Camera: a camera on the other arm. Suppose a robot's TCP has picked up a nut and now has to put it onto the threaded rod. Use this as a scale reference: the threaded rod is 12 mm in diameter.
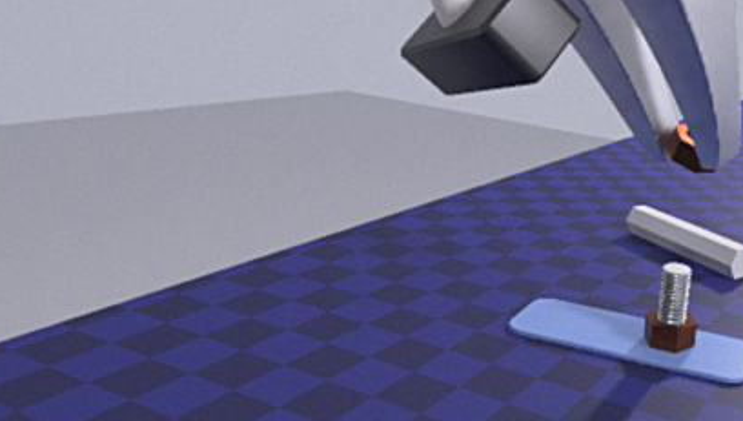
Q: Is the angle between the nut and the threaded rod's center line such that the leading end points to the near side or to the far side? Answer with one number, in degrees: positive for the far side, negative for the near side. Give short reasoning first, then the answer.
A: If it were straight, the nut would be seen about 78° from end-on
It's seen about 67° from end-on
Its back end leans 78 - 67 = 11° to the near side, so its leading end points to the far side
Answer: 11

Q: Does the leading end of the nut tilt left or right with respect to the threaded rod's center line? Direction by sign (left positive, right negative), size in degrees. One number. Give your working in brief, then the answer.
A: Leading end at [689, 159]
10 mm back along its center line: [700, 138]
If it were straight, that would be at [692, 135]
The difference has a component of 8.1 px right
At about 2.53 px/mm, that's 8.1 / 2.53 = 3.2 mm
Its back end leans asin(3.2 / 10) = 19° that way, so its leading end points left
Answer: 19

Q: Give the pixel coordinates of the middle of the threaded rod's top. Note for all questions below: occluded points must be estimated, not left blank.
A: [677, 268]

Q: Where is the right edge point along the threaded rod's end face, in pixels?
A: [691, 270]

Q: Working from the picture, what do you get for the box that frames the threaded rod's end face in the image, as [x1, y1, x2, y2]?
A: [663, 263, 691, 273]

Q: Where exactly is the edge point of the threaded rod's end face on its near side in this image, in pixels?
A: [676, 273]

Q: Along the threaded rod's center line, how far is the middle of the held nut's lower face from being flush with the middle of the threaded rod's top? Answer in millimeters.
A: 45.5 mm

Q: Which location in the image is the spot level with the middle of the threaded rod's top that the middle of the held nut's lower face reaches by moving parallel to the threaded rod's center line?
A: [677, 268]
